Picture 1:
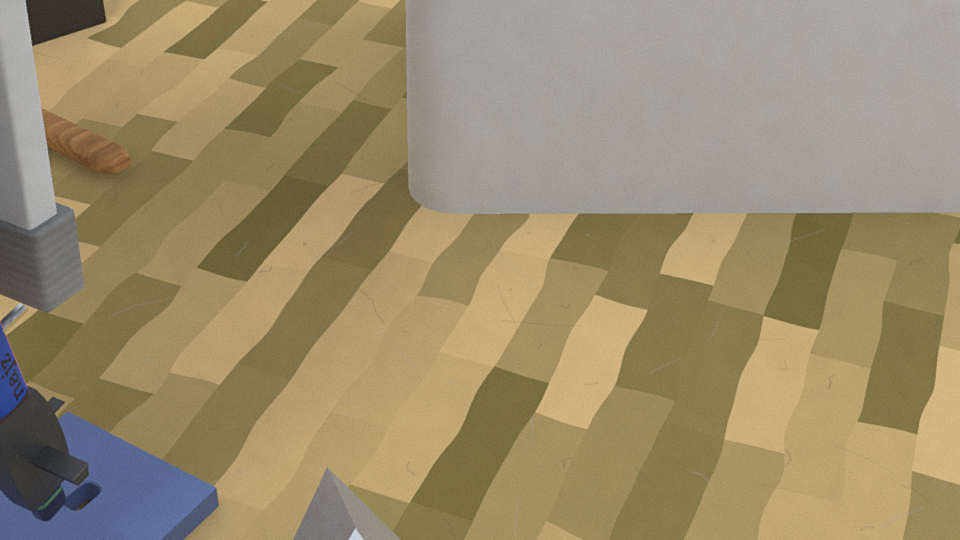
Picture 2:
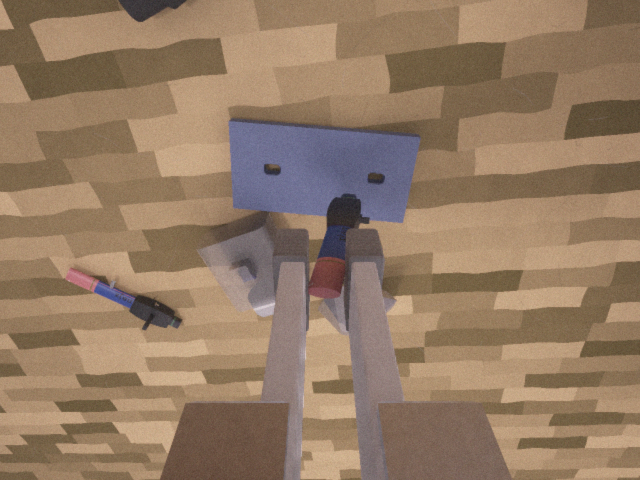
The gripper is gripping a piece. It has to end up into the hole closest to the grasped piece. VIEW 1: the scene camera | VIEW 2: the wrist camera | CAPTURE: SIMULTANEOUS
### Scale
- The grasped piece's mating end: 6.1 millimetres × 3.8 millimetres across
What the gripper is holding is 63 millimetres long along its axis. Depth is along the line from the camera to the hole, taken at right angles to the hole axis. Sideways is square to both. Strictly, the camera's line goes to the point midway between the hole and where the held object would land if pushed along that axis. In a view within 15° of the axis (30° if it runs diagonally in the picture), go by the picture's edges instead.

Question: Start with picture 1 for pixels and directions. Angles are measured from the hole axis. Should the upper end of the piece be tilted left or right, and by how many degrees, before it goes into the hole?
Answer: Right, 5.7 degrees
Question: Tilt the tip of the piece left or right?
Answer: Left
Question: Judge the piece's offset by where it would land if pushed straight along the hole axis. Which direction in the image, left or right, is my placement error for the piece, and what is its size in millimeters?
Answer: Left, 6 mm
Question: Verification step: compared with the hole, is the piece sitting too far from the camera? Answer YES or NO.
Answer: NO
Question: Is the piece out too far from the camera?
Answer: No
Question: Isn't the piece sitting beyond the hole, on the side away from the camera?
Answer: No
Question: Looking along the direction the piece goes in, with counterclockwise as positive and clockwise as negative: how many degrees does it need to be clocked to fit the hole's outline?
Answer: -3.9°
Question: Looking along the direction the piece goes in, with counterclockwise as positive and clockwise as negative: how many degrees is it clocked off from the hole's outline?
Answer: 3.9°
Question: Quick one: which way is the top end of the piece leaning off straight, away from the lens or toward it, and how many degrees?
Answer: Toward the lens, 3.7°
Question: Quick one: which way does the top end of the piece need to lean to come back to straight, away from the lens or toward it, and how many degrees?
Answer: Away from the lens, 3.7°
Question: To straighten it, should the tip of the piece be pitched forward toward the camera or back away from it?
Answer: The tip should be pitched forward toward the camera.
